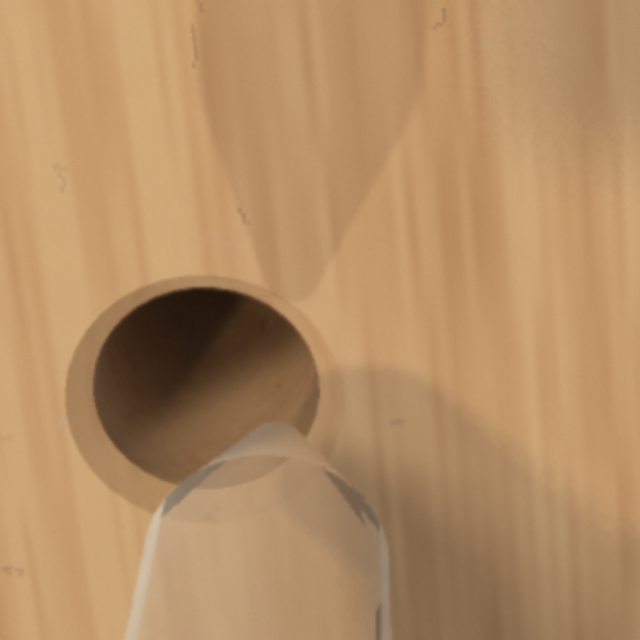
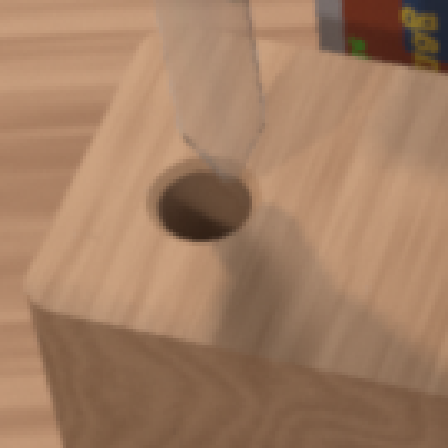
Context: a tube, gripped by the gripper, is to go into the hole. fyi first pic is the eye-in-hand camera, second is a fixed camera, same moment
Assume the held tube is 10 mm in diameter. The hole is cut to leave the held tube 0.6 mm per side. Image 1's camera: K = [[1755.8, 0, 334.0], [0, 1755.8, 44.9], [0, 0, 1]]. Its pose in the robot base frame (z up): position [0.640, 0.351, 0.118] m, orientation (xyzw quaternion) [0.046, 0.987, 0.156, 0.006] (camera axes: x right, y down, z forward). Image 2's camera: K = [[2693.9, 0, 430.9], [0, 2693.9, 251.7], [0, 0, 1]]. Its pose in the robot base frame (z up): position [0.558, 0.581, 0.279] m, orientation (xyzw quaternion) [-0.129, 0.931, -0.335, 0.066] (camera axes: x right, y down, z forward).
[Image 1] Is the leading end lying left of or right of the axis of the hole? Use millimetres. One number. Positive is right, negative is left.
4
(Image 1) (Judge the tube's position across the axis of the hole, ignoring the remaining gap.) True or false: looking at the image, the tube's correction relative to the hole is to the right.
False
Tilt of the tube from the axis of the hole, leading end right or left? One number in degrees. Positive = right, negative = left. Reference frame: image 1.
1
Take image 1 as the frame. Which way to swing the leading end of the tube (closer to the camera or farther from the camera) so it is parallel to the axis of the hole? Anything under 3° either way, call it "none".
none
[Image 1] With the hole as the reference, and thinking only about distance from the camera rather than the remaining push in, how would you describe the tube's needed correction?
Further from the camera
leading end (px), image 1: (277, 446)
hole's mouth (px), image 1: (204, 402)
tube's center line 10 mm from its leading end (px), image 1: (264, 577)
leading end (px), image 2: (230, 172)
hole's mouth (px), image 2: (204, 199)
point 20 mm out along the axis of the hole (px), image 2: (185, 81)
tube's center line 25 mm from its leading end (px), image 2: (204, 18)
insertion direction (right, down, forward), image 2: [0.04, 0.64, 0.77]
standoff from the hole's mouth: 5 mm
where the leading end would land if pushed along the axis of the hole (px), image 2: (235, 202)
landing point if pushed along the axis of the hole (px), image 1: (280, 388)
